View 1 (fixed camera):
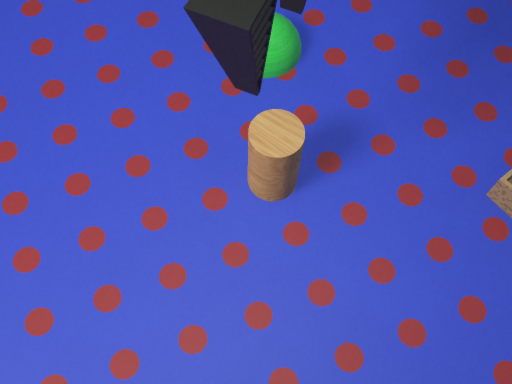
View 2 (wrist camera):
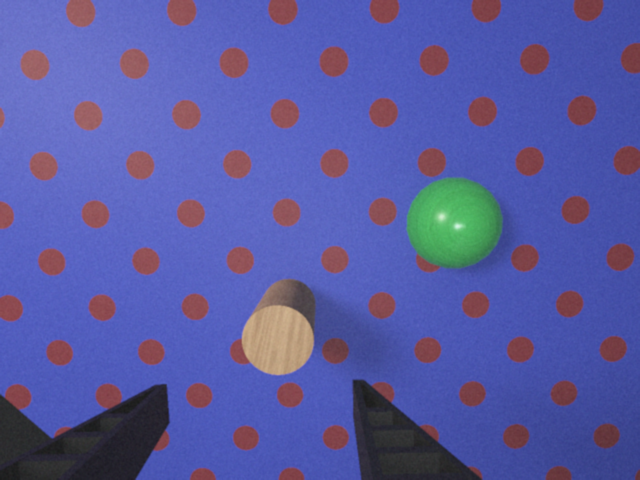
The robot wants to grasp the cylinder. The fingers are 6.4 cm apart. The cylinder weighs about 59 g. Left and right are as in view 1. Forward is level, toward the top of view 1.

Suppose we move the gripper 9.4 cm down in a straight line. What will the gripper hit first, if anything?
Nothing
